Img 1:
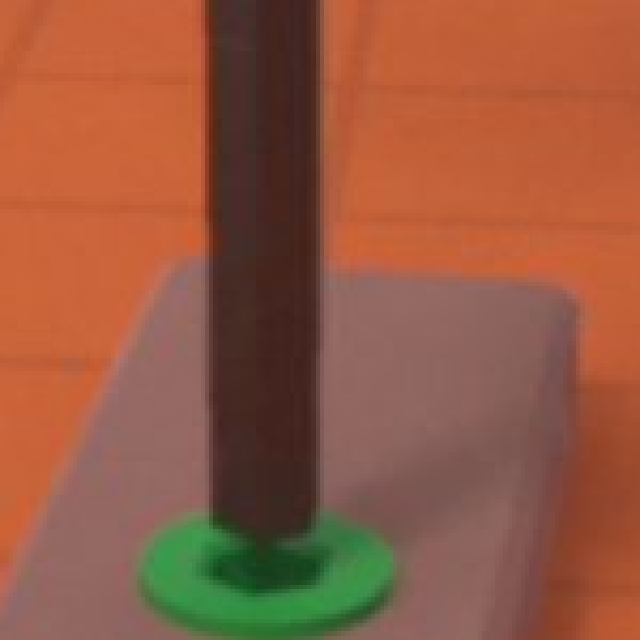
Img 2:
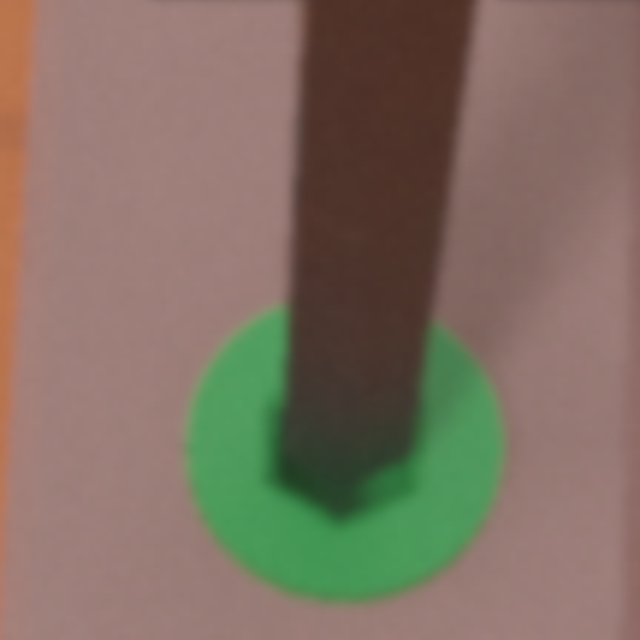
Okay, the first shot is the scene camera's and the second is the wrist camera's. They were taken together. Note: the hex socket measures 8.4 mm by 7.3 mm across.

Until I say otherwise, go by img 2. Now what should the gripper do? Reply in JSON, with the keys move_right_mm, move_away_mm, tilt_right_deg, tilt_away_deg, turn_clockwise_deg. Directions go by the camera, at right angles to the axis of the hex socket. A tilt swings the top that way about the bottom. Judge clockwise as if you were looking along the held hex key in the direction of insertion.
{"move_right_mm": 0.0, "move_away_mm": 0.0, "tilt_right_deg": 0, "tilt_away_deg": 1, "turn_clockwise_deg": 3}
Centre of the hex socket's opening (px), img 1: (264, 562)
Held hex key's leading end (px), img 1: (265, 521)
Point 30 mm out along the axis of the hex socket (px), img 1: (267, 141)
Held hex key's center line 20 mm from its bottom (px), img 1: (264, 245)
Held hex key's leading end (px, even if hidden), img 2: (346, 422)
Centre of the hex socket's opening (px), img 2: (344, 442)
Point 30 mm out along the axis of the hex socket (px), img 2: (369, 216)
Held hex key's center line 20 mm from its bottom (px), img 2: (360, 282)
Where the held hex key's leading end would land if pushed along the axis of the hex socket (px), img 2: (344, 442)
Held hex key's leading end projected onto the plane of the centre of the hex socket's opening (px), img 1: (264, 562)
